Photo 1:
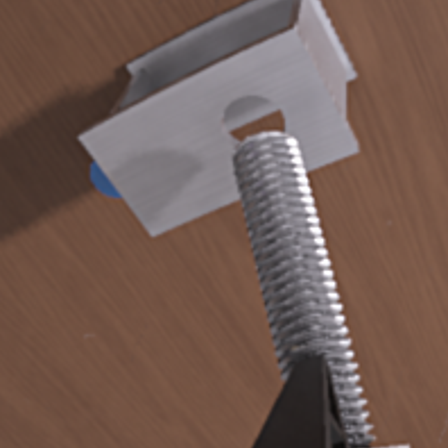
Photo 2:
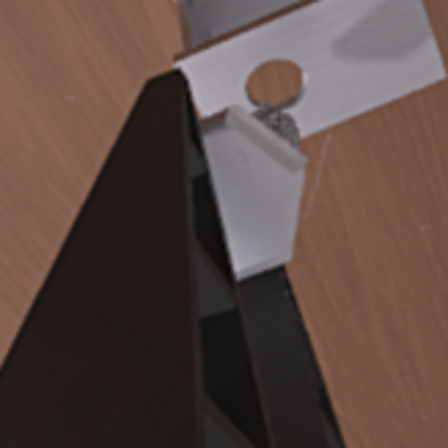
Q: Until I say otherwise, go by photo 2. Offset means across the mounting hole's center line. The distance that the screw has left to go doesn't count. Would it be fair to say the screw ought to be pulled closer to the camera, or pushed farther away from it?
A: pulled
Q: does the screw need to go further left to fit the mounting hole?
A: no
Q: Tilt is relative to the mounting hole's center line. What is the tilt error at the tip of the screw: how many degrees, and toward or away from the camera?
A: 32° away from the camera
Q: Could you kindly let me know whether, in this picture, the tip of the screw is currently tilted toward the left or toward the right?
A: The tip is tilted toward the right.
